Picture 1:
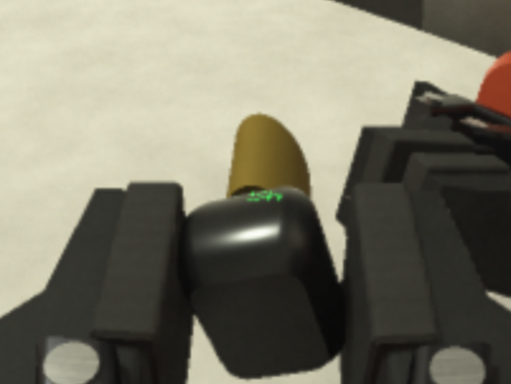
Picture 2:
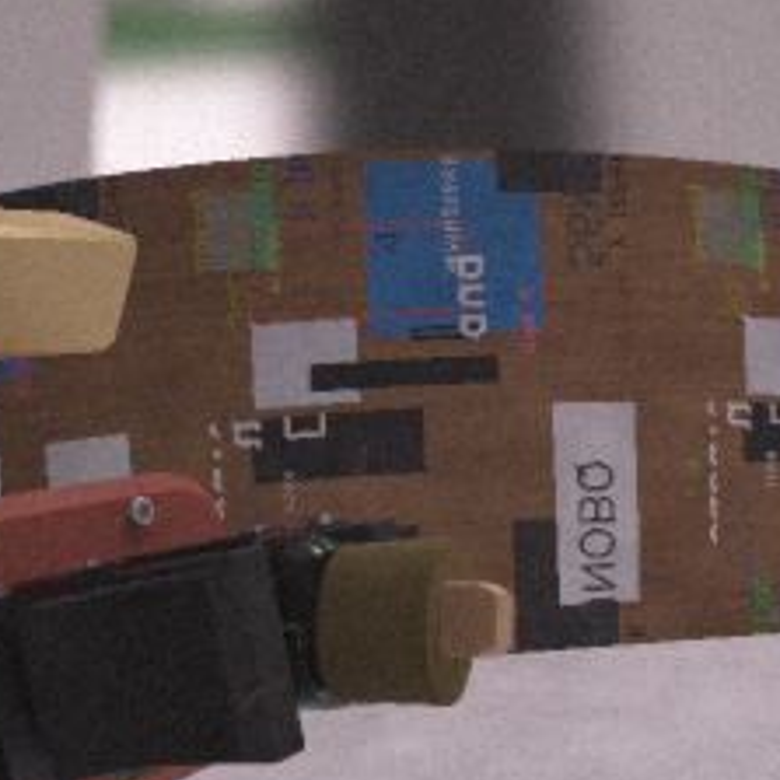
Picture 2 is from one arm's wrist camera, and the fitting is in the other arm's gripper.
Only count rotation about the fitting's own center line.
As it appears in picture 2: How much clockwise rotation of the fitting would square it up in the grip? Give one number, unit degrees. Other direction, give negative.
-17
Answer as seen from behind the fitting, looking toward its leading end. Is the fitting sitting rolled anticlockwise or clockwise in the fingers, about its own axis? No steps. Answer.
anticlockwise
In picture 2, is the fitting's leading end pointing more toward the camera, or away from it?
toward
